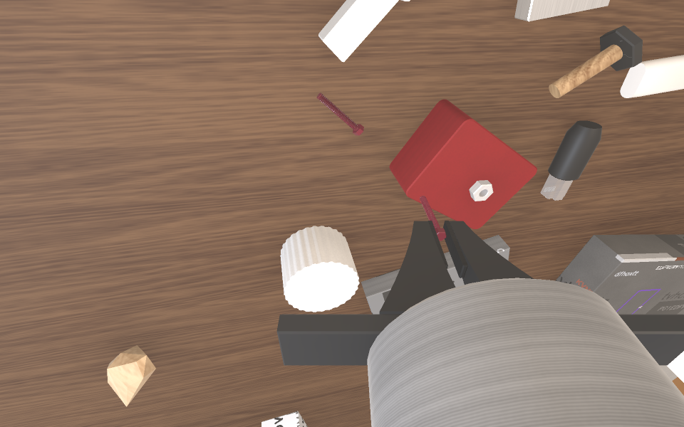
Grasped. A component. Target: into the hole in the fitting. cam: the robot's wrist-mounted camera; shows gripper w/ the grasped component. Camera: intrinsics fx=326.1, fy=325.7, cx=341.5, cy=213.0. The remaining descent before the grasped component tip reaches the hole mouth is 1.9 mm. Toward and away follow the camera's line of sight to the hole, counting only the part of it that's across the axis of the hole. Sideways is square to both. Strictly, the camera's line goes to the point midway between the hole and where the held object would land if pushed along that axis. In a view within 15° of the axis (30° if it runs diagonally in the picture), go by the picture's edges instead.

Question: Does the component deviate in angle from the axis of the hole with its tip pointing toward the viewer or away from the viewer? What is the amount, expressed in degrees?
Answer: away, 6 degrees

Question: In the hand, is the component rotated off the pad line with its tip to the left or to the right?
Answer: left

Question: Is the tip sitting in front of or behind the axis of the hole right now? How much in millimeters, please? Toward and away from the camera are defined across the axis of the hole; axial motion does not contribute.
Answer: in front, 24.2 mm

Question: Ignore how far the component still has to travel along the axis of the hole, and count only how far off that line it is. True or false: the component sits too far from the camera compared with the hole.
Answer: False
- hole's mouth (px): (483, 193)
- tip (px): (422, 198)
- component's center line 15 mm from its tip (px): (432, 218)
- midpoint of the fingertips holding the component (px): (436, 226)
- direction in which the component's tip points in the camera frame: [-0.07, -0.62, 0.78]
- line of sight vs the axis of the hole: 49 degrees
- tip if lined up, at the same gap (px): (485, 195)
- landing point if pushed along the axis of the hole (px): (421, 195)
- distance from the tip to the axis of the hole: 33.0 mm
